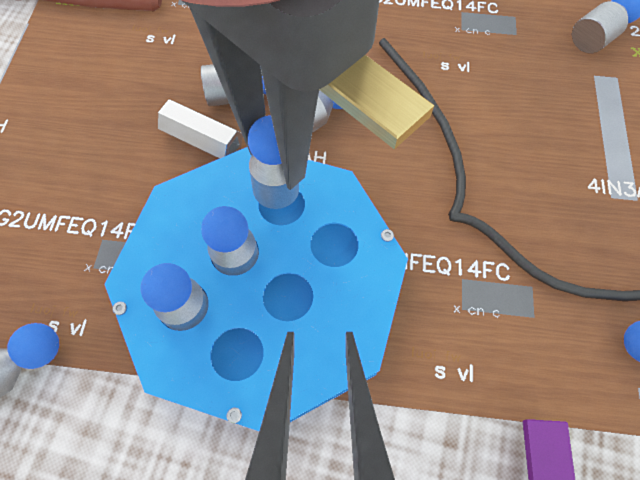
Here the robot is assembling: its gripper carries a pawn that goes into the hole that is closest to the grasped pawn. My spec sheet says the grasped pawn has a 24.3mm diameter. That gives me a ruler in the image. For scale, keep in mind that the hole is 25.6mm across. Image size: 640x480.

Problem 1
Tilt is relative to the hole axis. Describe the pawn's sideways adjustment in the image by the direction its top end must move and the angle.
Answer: Left, 2°
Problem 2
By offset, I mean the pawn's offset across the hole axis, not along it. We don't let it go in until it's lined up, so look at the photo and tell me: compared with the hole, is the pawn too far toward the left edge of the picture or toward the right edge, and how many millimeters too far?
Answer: Toward the left edge, 1.9 mm
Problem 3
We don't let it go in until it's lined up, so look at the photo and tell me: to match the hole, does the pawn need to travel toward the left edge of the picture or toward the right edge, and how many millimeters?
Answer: Toward the right edge, 1.9 mm
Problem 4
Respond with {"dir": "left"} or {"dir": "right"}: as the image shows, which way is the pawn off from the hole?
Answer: {"dir": "left"}
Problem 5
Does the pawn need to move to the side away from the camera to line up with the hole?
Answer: No
